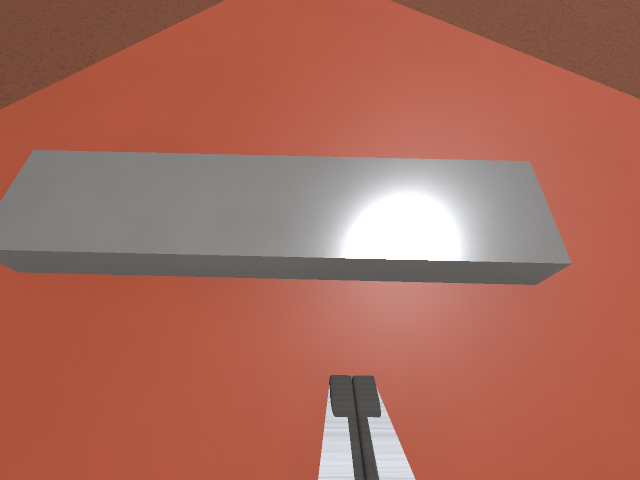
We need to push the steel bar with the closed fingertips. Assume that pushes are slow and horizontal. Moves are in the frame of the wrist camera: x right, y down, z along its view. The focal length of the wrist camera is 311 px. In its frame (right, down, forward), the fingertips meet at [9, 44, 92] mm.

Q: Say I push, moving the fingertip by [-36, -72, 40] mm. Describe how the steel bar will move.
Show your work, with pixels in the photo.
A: The push goes from [351, 388] to [257, 174].
In the photo, it goes mostly up.
The center of mass is at [278, 215].
The push's line passes through the center of mass.
Pushing up, through the center of mass, slides it with almost no turn.
Answer: It slides along with almost no turn.
